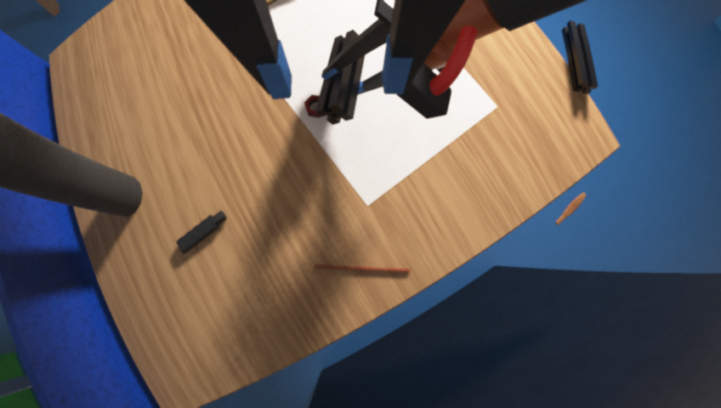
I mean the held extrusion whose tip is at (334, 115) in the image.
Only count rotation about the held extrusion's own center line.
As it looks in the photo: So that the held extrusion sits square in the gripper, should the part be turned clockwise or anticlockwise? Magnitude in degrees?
10° anticlockwise
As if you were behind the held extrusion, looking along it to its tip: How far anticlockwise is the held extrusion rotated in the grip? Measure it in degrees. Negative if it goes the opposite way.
10
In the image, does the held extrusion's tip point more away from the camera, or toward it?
toward
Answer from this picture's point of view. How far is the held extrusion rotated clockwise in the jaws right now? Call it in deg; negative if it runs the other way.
10
